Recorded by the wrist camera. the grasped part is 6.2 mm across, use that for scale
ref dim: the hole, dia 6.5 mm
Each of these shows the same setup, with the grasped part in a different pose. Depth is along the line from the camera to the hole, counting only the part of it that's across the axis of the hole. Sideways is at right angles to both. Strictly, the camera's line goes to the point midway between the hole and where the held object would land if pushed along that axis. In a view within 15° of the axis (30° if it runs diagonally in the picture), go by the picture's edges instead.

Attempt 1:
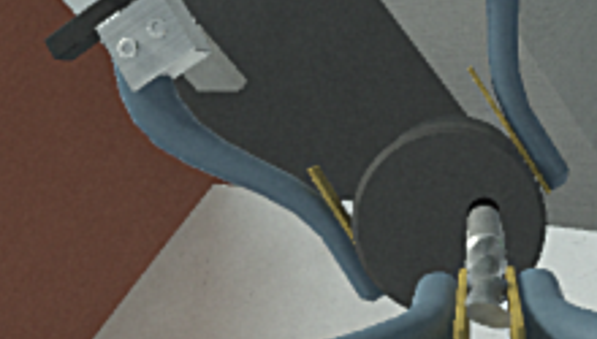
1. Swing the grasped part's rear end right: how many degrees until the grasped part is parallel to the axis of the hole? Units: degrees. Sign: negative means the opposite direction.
0

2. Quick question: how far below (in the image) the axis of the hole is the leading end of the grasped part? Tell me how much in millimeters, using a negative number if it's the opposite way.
0
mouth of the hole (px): [483, 213]
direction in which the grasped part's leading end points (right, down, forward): [0.00, -0.08, 1.00]

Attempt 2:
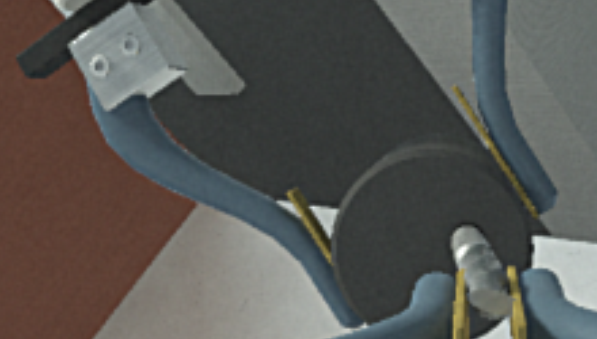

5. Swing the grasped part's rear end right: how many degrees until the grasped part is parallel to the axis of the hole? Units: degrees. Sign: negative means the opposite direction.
-3

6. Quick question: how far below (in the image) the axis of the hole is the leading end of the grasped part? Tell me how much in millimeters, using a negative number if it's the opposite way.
0
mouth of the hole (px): [468, 240]
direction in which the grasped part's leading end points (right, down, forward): [-0.05, 0.00, 1.00]

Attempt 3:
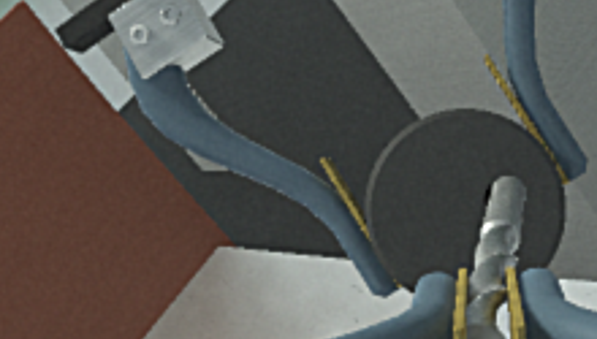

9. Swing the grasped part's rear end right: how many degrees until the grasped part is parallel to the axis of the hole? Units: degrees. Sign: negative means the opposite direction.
4

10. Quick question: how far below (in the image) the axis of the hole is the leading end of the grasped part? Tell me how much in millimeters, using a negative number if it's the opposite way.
-2
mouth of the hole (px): [501, 197]
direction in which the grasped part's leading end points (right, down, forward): [0.07, -0.19, 0.98]

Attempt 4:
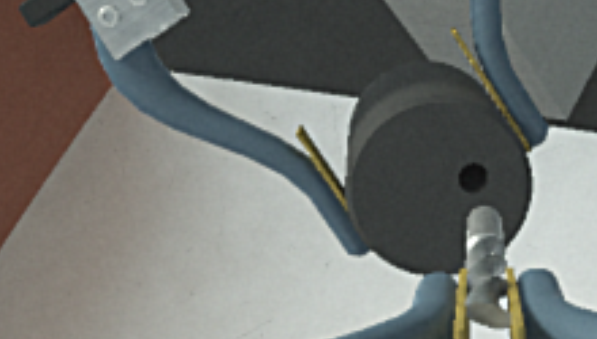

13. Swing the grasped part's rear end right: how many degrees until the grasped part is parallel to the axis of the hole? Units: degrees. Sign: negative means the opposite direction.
3

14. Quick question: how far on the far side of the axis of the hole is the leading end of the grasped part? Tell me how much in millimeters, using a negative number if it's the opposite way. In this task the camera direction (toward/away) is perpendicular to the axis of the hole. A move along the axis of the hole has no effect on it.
3
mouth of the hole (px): [473, 178]
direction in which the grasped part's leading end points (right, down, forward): [0.00, -0.08, 1.00]

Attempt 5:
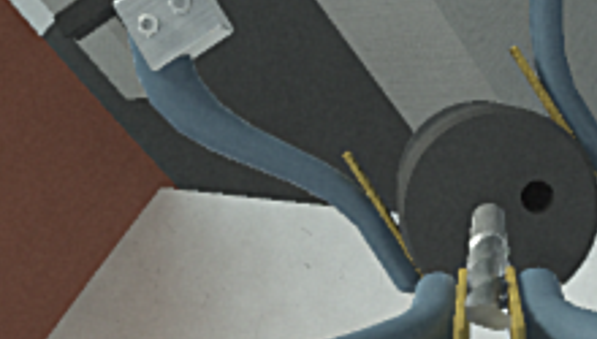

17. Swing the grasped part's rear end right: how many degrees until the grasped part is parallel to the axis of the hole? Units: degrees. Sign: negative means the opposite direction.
5

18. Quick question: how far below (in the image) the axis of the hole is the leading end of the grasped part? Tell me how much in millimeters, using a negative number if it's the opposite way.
4
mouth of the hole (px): [537, 197]
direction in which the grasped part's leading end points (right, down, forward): [0.01, -0.09, 1.00]

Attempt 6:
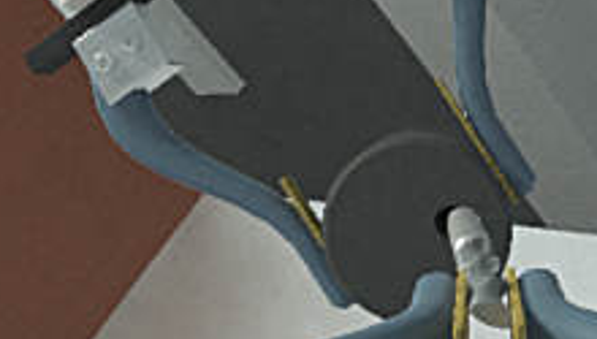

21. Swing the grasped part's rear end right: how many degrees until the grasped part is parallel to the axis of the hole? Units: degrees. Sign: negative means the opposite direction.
-4

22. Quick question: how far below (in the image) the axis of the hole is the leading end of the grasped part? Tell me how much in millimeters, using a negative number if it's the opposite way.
-2
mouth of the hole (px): [450, 222]
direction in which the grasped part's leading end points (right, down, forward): [-0.06, -0.07, 1.00]

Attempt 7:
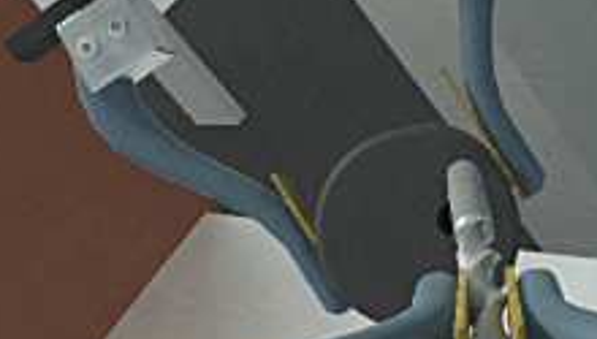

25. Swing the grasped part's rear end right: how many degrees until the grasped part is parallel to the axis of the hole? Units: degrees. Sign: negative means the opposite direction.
-4

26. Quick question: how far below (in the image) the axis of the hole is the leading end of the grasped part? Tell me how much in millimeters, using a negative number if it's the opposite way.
-8
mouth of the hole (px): [453, 219]
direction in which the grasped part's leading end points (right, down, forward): [-0.07, -0.25, 0.97]

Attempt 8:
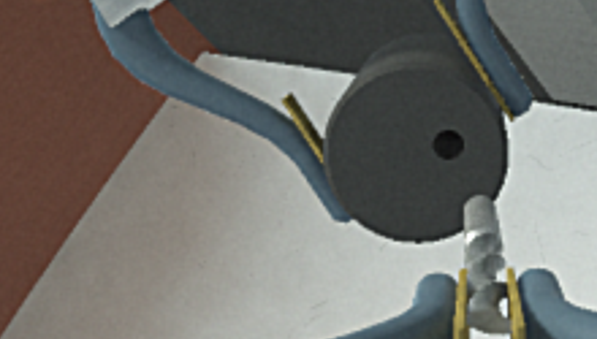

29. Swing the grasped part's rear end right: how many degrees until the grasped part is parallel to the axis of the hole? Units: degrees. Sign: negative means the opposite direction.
0

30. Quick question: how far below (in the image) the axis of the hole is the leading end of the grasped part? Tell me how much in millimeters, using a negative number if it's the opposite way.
7
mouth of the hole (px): [448, 145]
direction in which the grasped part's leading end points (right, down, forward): [-0.01, -0.12, 0.99]
